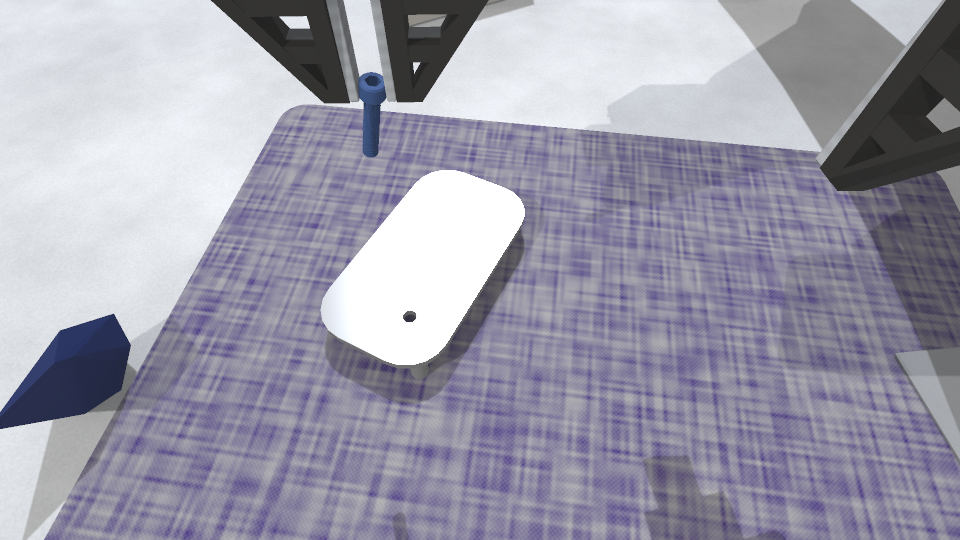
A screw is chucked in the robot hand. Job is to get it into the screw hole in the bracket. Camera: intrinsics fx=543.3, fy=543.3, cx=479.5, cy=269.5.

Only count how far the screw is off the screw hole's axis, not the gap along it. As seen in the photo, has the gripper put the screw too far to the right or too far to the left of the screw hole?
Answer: It has put it too far to the left.
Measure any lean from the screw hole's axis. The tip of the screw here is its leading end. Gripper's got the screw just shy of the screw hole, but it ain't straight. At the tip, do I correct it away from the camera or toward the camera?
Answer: Toward
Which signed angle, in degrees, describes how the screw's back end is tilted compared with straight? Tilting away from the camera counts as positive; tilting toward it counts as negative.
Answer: -9°
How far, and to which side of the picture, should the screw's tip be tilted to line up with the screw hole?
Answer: 9° to the right
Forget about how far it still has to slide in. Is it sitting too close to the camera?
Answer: Yes
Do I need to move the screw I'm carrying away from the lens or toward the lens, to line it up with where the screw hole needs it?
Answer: I need to move it away from the lens.
